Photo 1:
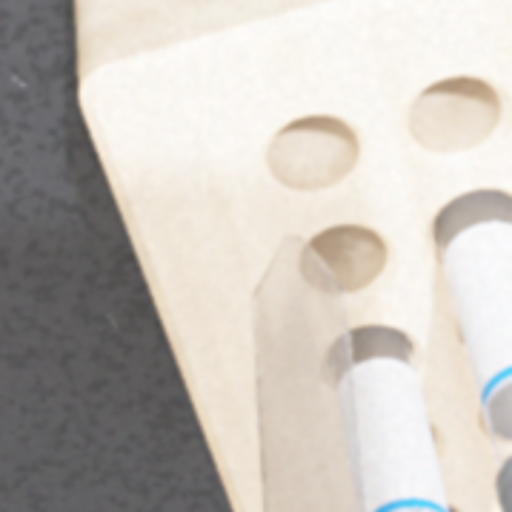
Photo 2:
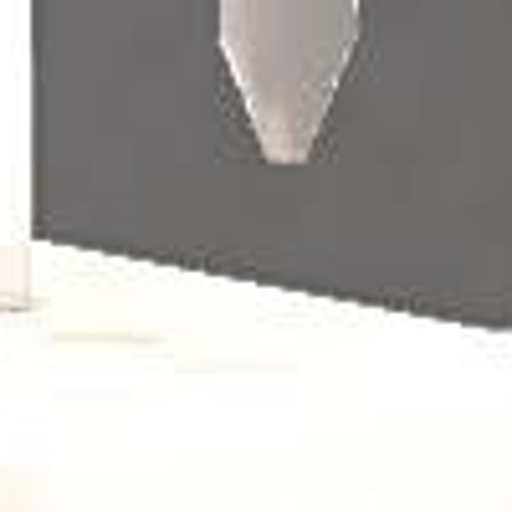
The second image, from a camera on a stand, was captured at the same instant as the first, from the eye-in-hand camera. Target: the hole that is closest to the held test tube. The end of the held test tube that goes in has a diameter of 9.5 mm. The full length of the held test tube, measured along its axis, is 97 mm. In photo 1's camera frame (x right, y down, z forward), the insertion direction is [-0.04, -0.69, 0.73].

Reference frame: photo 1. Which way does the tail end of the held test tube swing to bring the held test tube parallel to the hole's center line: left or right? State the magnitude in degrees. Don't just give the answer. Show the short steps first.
Tip at (293, 242)
30 mm back along its center line: (311, 469)
If it were straight, that would be at (330, 447)
The difference has a component of 22.4 px left
At about 10.9 px/mm, that's 22.4 / 10.9 = 2.1 mm
Its tail end leans asin(2.1 / 30) = 4° that way, so its tip points right
Answer: Right, 4 deg
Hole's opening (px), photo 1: (314, 159)
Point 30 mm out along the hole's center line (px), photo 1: (351, 344)
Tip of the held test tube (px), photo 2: (286, 161)
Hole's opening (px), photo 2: (236, 360)
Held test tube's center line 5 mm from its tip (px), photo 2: (287, 88)
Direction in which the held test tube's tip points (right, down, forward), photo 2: [0.01, 0.98, 0.21]
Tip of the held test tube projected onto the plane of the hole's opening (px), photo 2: (285, 356)
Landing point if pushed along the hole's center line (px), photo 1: (279, 162)
